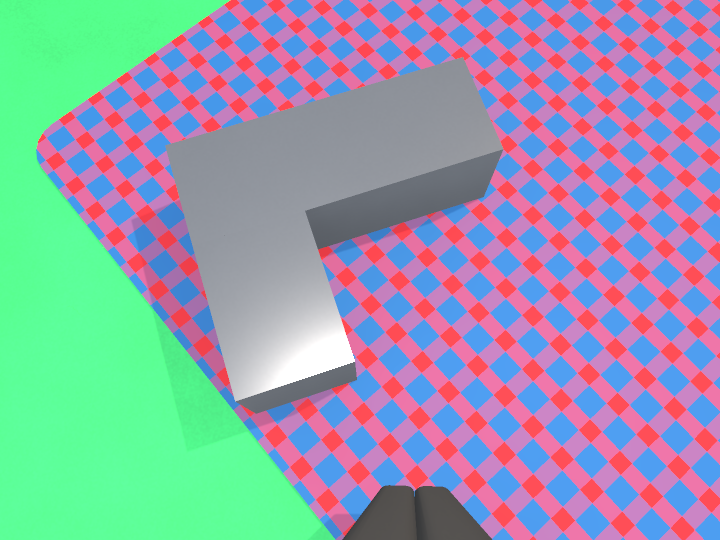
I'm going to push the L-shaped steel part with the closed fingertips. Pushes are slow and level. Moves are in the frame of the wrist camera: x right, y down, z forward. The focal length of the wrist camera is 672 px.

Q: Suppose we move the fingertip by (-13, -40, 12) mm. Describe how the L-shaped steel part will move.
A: It slides along with almost no turn.

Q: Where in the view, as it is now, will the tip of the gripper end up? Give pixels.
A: (352, 315)

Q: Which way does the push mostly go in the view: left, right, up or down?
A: up

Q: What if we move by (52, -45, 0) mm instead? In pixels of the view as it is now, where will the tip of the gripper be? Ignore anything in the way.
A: (656, 293)
